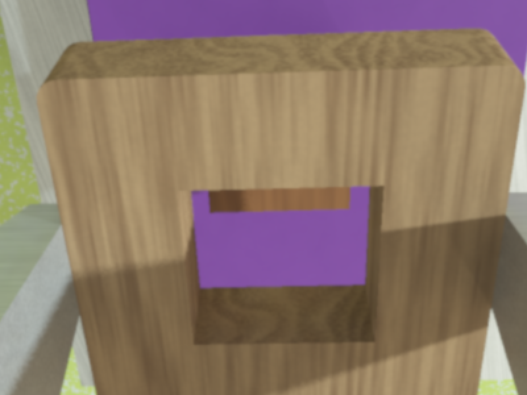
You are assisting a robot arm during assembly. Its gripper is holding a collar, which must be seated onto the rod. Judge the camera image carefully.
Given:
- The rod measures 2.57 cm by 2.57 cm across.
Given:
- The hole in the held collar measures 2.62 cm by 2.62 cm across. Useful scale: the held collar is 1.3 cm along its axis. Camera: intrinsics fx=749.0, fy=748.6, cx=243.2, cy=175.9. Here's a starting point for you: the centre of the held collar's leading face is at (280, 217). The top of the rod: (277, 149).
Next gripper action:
It's lined up and straight, so slide it straight on.
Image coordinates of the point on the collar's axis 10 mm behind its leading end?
(281, 257)
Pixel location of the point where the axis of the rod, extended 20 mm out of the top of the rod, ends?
(280, 211)
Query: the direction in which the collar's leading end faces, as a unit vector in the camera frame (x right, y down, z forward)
[0.03, -0.51, 0.86]
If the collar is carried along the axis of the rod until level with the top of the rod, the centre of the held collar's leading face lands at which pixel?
(277, 149)
